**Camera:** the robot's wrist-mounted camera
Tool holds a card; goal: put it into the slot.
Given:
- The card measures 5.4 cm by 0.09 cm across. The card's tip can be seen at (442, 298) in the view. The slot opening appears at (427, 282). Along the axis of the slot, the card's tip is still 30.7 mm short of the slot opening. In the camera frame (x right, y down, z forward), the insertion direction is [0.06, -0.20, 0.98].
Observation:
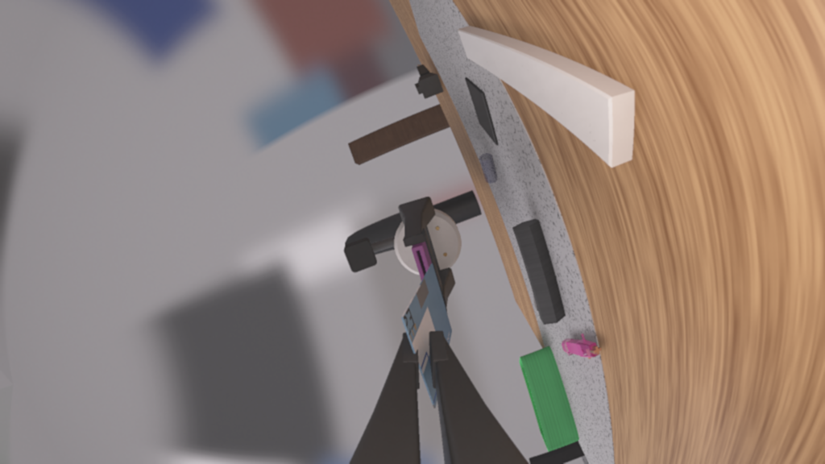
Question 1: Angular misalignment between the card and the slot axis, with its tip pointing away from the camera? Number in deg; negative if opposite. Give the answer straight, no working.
2
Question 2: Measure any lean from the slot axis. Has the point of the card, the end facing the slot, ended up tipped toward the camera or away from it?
Away from it
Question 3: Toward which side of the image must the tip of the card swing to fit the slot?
Left
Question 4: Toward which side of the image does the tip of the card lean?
Right
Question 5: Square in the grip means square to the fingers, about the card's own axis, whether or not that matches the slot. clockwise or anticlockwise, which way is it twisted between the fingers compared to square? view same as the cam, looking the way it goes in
anticlockwise
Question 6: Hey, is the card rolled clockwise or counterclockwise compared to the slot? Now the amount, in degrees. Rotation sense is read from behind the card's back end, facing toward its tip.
0°
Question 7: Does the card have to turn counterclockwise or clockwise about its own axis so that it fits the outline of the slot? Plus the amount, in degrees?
0°
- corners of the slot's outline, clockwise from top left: (416, 251), (419, 250), (438, 311), (435, 312)
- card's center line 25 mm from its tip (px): (437, 313)
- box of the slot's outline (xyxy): [416, 250, 438, 312]
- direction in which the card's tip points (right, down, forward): [0.21, -0.18, 0.96]
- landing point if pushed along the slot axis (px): (441, 282)
